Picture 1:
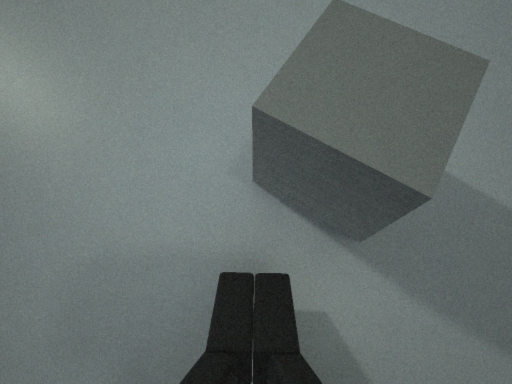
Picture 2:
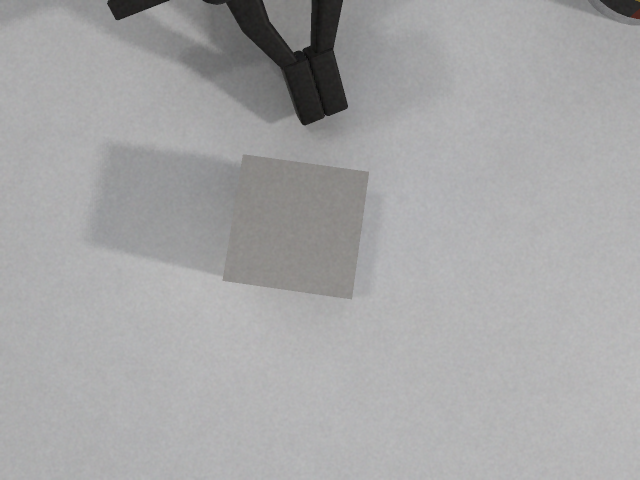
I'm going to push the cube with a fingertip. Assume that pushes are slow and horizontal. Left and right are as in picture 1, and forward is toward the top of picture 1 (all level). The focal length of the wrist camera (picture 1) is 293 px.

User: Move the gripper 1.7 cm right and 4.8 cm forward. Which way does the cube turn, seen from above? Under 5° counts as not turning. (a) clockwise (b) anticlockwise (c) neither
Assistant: a

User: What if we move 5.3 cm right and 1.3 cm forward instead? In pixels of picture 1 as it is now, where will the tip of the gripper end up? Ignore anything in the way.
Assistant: (422, 247)
